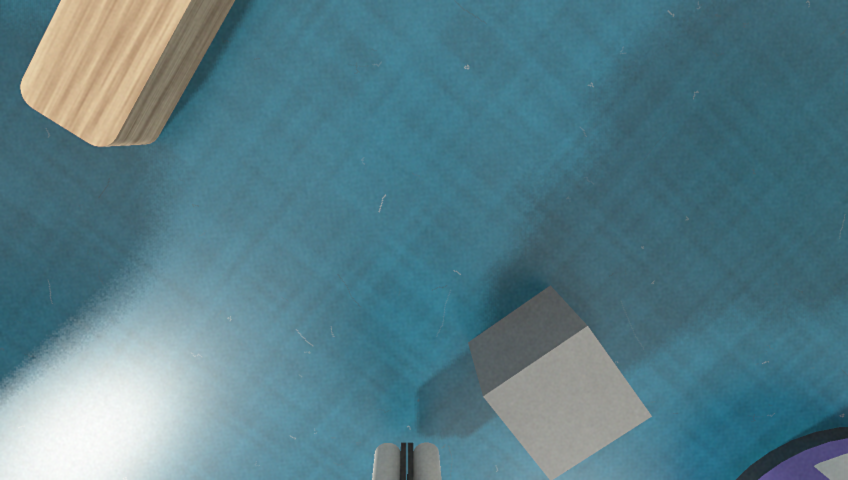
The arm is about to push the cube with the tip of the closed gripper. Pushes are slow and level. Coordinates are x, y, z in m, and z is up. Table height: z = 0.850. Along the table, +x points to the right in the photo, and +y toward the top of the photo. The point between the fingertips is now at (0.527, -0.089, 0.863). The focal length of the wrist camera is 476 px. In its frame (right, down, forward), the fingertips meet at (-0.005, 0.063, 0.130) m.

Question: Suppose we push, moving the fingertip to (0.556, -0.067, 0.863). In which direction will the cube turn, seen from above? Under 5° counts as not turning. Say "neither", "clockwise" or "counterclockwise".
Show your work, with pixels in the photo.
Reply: The push goes from (406, 470) to (515, 397).
In the photo, it goes mostly right.
The center of mass is at (550, 375).
The push's line passes through the center of mass.
Pushing right, through the center of mass, slides it with almost no turn.
Answer: neither
